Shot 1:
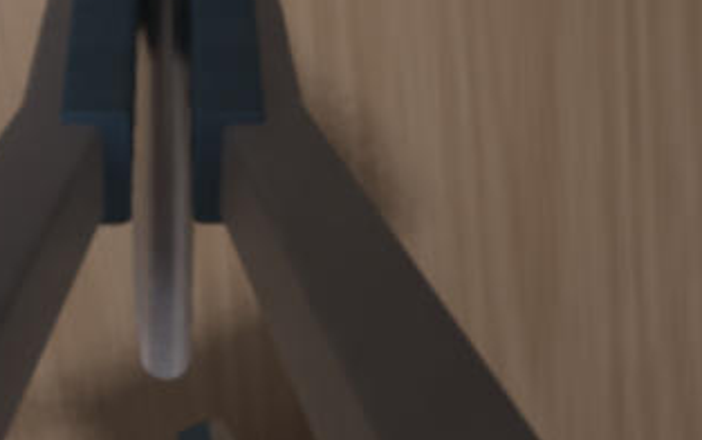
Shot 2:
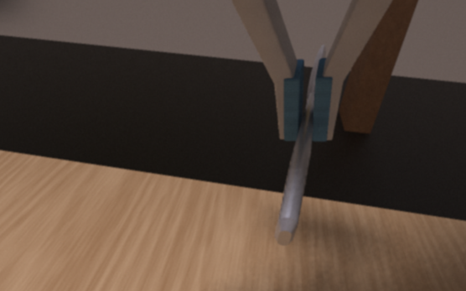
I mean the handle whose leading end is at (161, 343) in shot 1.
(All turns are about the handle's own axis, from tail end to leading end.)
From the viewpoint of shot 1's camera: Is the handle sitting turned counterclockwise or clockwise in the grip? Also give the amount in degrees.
counterclockwise, 10.3 degrees
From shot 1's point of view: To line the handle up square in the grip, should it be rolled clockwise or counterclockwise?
clockwise
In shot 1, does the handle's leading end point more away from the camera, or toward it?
away
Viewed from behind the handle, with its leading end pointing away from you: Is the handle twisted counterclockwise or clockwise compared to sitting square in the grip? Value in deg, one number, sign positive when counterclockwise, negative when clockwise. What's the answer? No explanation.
+10.3
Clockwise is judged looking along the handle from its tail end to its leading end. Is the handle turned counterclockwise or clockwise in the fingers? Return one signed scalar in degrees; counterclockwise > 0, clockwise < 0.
+10.3
